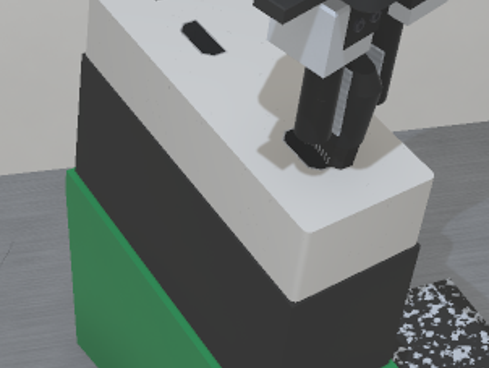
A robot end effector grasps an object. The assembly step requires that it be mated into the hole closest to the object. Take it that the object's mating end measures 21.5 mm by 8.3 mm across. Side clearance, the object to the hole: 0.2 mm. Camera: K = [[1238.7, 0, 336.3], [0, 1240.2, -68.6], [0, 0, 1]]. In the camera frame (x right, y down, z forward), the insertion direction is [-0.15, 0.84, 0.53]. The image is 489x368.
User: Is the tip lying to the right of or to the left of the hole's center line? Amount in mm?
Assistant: 7.0 mm right

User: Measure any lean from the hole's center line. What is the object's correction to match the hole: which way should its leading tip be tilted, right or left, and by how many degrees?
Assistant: Right, 5.2 degrees

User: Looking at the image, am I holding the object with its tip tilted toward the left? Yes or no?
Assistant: Yes

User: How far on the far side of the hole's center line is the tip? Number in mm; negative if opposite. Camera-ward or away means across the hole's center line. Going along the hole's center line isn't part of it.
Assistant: 1.3

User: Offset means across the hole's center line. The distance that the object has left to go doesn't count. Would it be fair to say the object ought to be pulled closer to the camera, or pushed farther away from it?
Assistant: pulled

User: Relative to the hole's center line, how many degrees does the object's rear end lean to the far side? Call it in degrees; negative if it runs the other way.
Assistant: -6.0

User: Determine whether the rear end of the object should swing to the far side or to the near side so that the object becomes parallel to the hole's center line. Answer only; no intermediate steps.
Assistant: far side

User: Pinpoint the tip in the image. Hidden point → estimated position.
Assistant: (326, 147)

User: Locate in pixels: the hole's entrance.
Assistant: (305, 149)

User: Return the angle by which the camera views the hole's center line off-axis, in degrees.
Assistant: 48.2

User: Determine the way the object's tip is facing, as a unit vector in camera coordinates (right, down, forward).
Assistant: [-0.23, 0.76, 0.61]

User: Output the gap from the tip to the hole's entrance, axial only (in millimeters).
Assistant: 1.6

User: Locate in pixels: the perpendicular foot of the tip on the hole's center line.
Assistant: (306, 146)

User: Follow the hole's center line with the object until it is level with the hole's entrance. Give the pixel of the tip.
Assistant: (325, 150)
